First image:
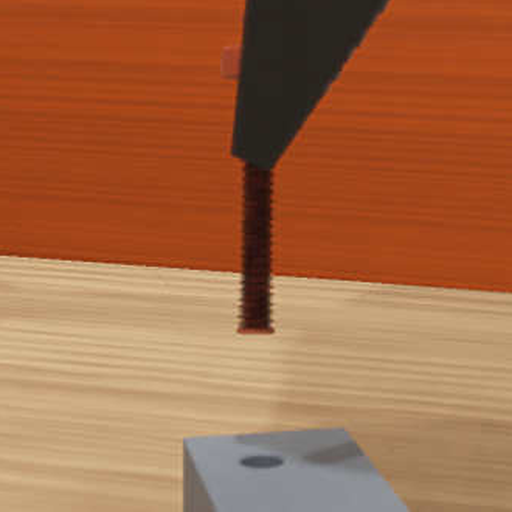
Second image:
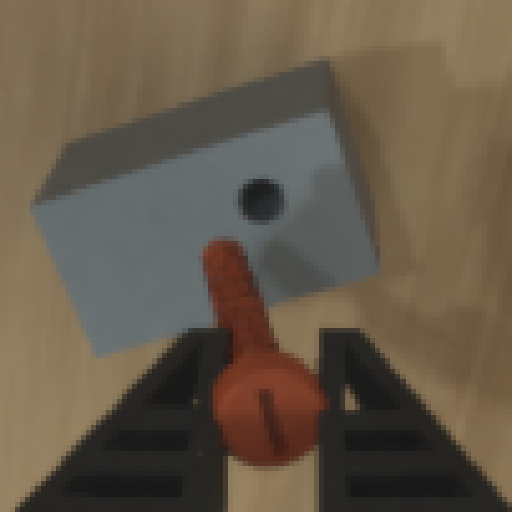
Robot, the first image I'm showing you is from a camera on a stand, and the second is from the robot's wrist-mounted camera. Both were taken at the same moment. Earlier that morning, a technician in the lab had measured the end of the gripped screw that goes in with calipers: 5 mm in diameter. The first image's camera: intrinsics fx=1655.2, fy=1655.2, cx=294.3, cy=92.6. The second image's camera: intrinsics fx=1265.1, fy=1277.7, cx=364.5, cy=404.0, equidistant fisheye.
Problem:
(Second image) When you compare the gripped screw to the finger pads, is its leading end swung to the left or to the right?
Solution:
left
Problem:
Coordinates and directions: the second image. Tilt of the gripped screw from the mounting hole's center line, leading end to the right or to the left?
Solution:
left
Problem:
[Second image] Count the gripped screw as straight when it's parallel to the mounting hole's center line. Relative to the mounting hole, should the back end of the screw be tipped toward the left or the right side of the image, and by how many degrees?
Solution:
Toward the left side, 11 degrees
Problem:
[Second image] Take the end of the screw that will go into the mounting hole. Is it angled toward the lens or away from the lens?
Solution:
Away from the lens
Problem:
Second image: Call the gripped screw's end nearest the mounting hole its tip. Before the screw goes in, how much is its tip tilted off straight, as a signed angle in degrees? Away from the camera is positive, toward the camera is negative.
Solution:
+3°
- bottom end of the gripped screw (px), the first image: (255, 333)
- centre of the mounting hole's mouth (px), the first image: (261, 460)
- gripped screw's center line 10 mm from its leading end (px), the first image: (256, 251)
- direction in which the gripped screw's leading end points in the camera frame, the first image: [-0.01, 1.00, -0.08]
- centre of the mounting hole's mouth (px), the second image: (262, 202)
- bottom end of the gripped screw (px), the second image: (223, 257)
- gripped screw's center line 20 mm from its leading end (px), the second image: (248, 340)
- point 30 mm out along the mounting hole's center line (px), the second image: (247, 314)
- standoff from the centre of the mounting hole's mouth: 17.2 mm
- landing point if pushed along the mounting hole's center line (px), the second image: (234, 198)
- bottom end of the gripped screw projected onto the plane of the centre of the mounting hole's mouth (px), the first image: (255, 468)
